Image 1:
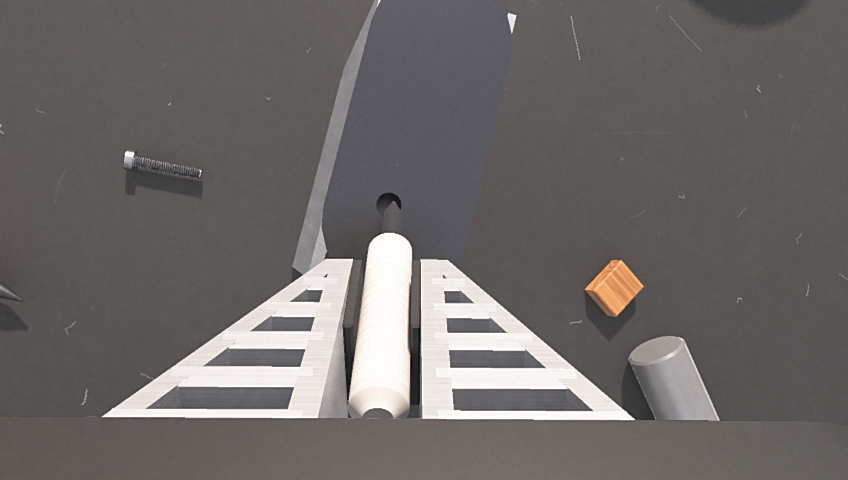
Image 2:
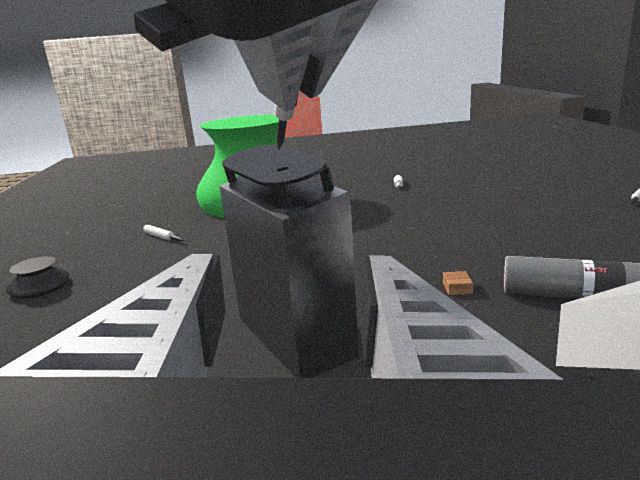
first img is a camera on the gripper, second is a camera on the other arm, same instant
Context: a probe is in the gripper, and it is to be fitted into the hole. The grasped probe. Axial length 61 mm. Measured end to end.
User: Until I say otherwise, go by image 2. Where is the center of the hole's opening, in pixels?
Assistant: x=282, y=169

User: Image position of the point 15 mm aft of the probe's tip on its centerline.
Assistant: x=282, y=123

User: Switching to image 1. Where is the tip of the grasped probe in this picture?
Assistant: x=393, y=202

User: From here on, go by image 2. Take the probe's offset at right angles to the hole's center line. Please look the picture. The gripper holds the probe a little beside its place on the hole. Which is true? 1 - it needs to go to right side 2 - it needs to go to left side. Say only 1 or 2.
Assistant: 2

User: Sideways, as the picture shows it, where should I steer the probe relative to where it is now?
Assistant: Further left

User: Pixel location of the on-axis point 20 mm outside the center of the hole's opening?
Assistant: x=271, y=127

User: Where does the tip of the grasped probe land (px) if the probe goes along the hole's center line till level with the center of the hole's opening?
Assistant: x=283, y=168

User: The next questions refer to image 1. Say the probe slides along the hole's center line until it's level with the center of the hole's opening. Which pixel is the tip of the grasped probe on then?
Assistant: x=392, y=206

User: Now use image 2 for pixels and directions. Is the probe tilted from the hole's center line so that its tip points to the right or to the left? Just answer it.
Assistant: left

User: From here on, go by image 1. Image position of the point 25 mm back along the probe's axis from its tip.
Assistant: x=389, y=266

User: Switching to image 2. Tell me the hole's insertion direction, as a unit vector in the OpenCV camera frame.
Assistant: [0.21, 0.88, 0.44]

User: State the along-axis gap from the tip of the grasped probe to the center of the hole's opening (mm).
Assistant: 9 mm

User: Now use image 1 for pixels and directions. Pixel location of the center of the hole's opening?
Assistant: x=388, y=204

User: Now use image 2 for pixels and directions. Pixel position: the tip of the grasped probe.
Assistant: x=279, y=149

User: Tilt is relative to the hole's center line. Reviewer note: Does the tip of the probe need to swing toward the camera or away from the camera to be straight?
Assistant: The tip needs to swing 30° toward the camera.

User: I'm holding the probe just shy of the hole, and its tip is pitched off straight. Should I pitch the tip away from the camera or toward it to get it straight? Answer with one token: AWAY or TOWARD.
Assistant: TOWARD

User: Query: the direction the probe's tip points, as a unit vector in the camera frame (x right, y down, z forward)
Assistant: [-0.16, 0.60, 0.78]

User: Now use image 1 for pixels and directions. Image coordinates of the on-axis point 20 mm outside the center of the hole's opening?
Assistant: x=392, y=194

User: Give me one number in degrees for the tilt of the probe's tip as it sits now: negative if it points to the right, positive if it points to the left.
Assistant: -4°

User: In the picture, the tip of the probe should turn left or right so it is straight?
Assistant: left
